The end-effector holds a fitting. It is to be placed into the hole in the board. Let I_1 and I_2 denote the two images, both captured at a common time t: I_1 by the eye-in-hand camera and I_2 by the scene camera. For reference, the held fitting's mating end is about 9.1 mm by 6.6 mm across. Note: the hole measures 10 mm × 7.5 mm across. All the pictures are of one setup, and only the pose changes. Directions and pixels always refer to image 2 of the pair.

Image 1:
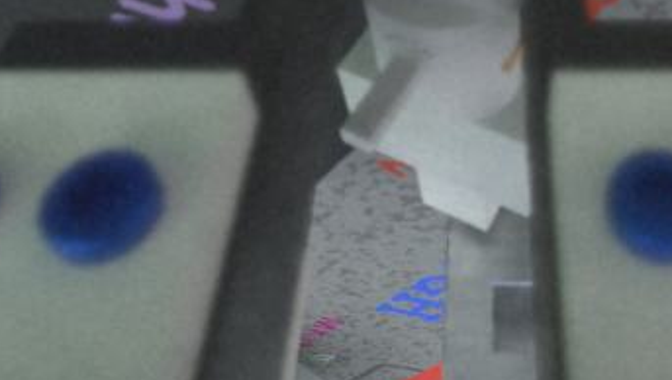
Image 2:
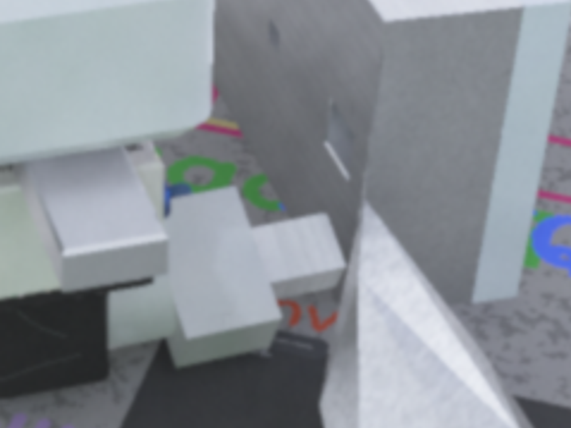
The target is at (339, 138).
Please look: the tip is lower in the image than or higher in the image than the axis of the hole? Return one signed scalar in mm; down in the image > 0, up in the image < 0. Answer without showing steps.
16

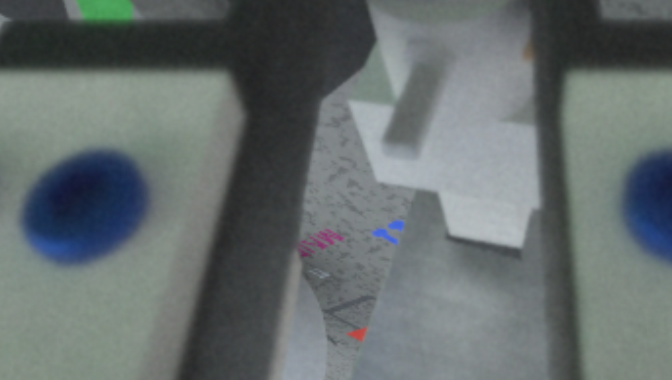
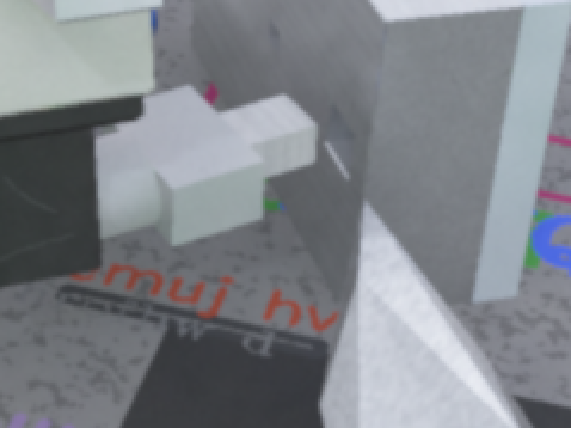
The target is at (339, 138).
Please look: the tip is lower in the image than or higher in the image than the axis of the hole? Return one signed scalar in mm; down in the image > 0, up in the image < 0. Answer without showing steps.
-2

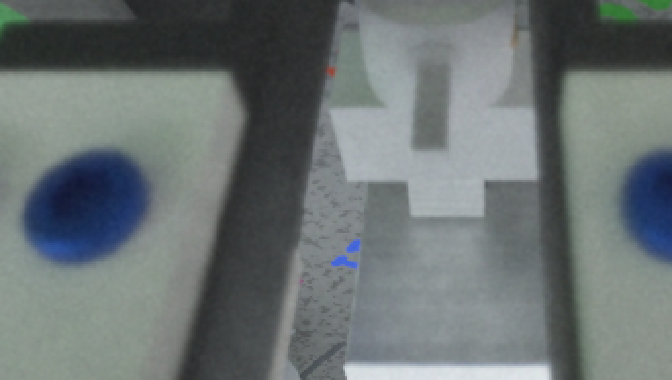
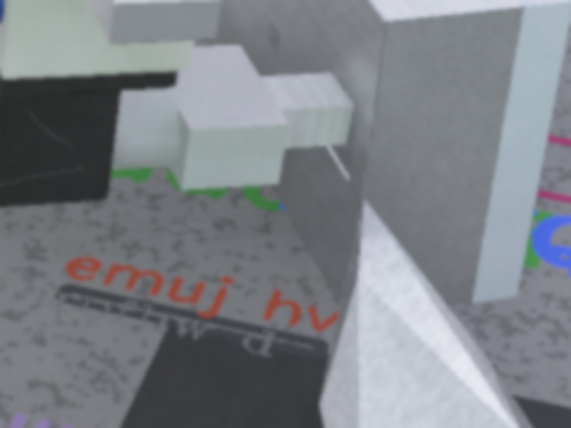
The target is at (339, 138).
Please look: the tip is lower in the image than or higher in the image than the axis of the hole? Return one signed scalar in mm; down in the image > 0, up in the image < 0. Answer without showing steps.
-4

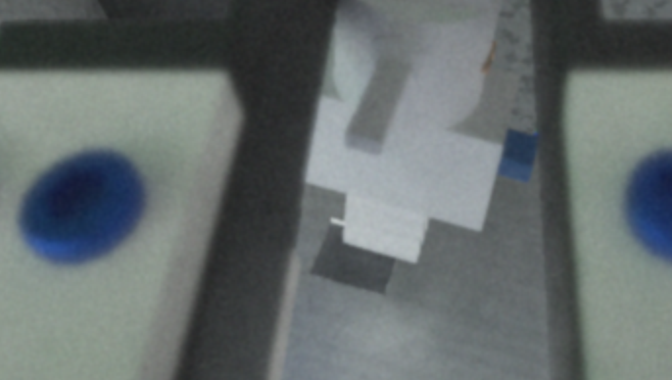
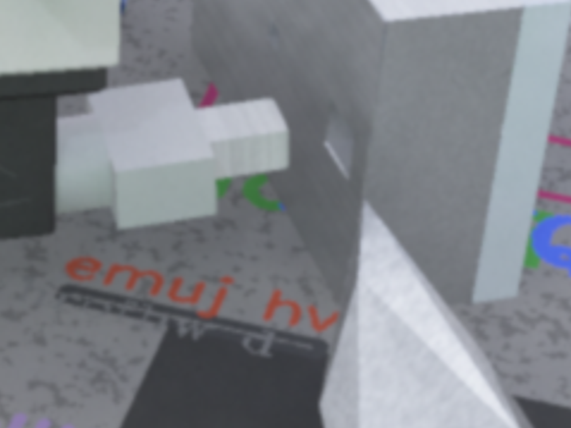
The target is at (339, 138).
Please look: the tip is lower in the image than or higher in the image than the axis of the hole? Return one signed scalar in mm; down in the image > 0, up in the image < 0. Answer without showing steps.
-2

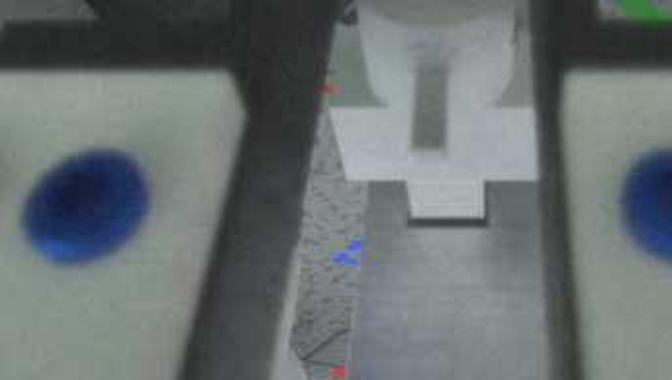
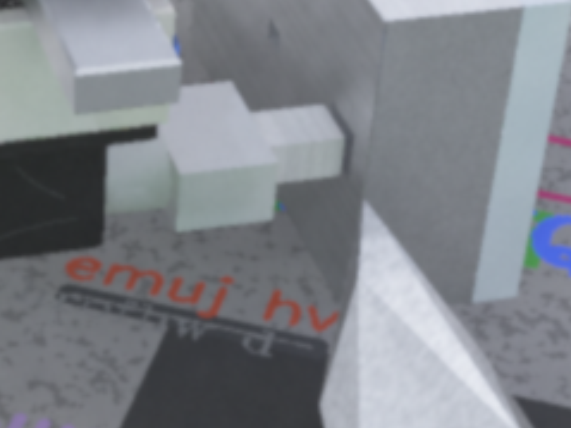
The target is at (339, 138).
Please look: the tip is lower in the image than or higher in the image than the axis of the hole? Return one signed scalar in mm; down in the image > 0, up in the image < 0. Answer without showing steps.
0
